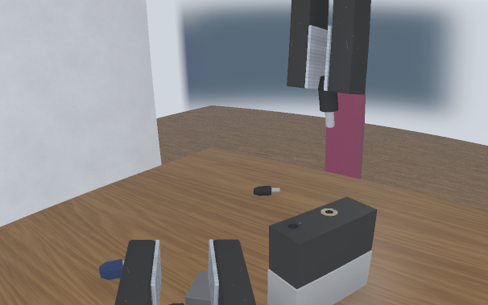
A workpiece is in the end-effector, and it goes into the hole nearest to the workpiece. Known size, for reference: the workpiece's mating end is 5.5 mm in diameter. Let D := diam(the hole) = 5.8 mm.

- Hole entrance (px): [329, 212]
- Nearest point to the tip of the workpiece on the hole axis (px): [333, 126]
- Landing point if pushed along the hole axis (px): [326, 213]
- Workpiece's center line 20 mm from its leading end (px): [328, 95]
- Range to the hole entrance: 25.3 cm
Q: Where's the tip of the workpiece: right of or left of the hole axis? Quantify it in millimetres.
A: Left, 2.0 mm
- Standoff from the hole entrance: 58.9 mm
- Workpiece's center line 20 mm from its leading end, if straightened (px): [330, 94]
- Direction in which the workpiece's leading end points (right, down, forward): [0.16, 0.88, 0.45]
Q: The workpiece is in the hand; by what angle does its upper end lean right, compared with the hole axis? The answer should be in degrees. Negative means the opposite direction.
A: -5
